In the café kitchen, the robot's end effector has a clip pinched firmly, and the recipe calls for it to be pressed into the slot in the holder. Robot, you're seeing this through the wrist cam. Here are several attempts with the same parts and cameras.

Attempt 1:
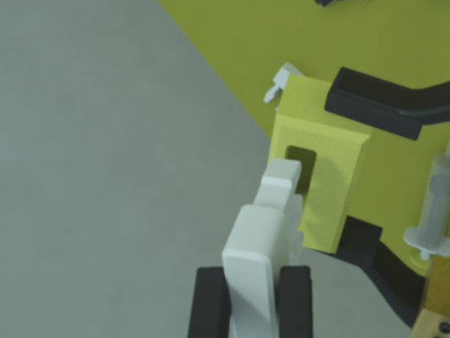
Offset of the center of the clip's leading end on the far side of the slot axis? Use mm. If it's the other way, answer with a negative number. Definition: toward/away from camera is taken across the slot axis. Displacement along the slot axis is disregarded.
-8.2
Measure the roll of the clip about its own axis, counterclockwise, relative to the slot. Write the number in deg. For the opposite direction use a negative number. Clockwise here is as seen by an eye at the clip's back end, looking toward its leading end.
11
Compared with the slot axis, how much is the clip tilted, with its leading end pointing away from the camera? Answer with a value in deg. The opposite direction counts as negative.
0
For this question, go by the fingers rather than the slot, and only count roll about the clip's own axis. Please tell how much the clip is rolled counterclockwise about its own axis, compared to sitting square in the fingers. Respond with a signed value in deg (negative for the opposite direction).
1
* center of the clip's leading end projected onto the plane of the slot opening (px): (296, 168)
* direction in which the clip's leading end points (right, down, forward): [0.23, -0.58, 0.79]

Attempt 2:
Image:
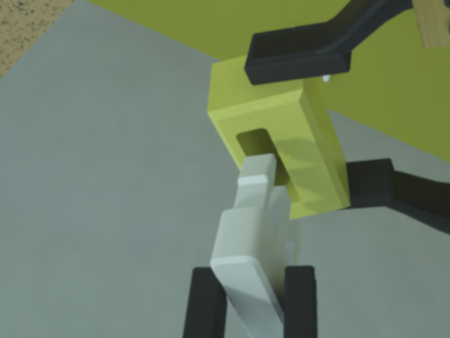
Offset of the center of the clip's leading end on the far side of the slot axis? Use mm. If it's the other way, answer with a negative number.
-2.4
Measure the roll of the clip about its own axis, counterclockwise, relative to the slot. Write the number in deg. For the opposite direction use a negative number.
-2
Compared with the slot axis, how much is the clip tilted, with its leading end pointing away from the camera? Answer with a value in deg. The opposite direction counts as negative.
3
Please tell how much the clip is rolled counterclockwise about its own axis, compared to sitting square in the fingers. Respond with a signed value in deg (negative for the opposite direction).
14
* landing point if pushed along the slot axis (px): (274, 163)
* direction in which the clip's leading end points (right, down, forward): [0.09, -0.63, 0.77]

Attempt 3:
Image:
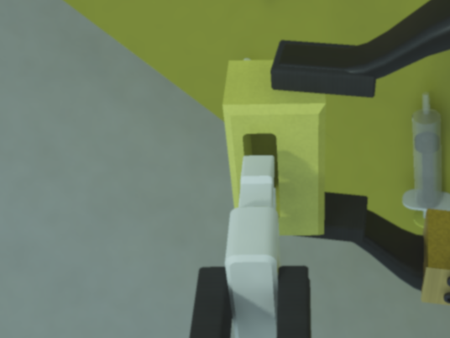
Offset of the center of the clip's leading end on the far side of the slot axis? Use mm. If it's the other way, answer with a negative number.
0.0
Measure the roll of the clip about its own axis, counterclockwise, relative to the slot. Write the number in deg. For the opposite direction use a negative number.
0
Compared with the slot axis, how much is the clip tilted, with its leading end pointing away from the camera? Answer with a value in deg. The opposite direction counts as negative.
0
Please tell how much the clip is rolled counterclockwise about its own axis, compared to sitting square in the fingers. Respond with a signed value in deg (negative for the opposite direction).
0
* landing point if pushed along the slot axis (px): (262, 178)
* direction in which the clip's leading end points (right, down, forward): [-0.01, -0.62, 0.78]

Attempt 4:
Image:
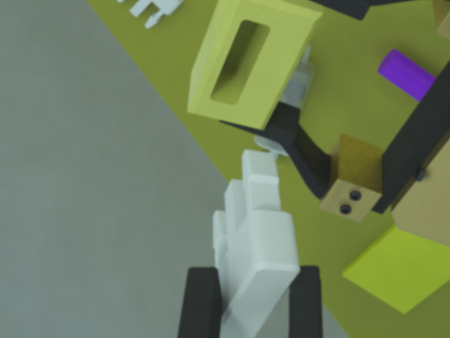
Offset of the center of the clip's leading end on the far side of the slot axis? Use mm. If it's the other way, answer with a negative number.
7.8
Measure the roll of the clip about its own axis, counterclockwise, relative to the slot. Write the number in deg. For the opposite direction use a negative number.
1
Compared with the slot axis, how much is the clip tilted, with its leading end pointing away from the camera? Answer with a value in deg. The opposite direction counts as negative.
-2
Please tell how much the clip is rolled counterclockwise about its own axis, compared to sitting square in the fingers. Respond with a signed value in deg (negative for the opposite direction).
-22
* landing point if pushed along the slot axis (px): (243, 84)
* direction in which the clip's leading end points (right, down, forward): [-0.13, -0.70, 0.70]

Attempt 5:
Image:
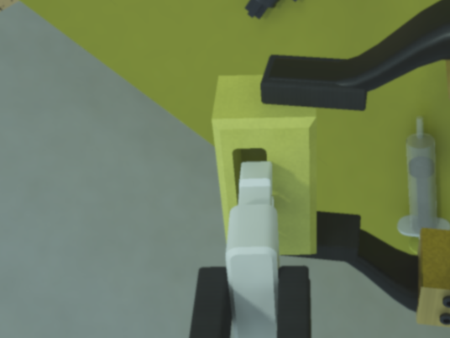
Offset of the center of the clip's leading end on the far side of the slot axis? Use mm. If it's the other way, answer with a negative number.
1.8
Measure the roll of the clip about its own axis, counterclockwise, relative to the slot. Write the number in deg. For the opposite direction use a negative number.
0
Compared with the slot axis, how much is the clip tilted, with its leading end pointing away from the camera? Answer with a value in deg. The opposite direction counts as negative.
3
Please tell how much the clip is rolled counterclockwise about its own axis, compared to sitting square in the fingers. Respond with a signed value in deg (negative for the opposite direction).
0
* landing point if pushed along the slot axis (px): (259, 200)
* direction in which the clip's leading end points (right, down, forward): [-0.03, -0.53, 0.85]

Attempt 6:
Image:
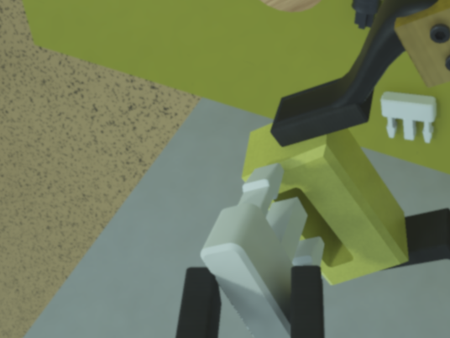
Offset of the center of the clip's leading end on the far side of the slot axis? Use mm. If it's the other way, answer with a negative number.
-10.2
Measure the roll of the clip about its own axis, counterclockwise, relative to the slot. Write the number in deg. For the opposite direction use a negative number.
-4
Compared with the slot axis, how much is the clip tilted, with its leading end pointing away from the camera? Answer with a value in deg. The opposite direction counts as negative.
5
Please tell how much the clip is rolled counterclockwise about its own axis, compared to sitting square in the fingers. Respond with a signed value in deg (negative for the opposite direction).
25
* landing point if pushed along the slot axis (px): (290, 200)
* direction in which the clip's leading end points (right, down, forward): [0.22, -0.50, 0.84]
